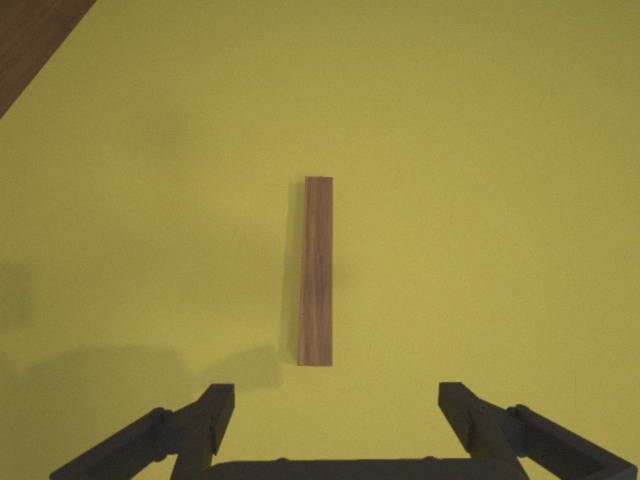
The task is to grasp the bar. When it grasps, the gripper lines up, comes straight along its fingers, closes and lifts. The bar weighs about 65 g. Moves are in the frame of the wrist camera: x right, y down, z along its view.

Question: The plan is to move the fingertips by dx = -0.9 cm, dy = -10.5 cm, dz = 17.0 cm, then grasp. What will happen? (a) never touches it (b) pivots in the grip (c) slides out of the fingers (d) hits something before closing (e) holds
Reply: e

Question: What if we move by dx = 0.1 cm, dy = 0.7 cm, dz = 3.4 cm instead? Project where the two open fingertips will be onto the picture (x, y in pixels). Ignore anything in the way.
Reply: (254, 377) and (416, 376)

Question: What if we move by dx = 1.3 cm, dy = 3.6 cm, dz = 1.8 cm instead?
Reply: (272, 452) and (450, 450)

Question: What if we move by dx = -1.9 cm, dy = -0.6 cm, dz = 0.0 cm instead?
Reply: (188, 379) and (392, 378)

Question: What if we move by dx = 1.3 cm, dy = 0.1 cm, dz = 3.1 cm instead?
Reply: (276, 366) and (440, 365)

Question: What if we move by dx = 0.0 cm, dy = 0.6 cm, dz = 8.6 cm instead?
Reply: (268, 342) and (391, 342)

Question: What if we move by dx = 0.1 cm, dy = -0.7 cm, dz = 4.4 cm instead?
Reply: (257, 343) and (409, 342)

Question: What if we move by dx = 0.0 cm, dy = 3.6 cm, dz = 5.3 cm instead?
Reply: (259, 412) and (404, 411)

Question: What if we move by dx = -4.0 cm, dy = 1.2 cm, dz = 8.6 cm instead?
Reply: (210, 350) and (333, 350)
